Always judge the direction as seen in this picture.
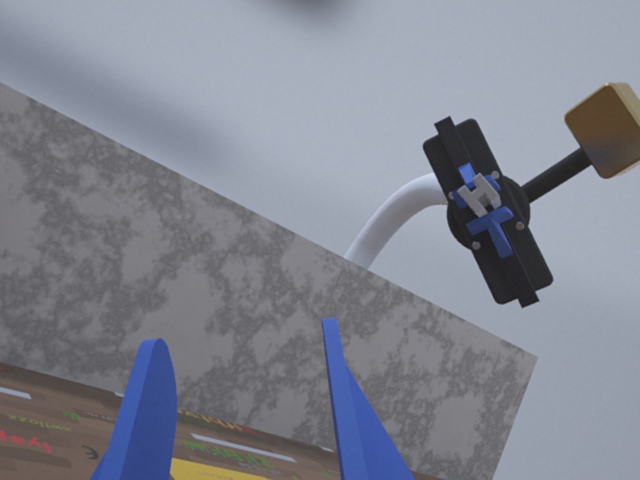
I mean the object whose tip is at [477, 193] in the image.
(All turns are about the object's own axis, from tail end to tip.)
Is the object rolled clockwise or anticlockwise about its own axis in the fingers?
anticlockwise
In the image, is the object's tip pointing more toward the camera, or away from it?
toward
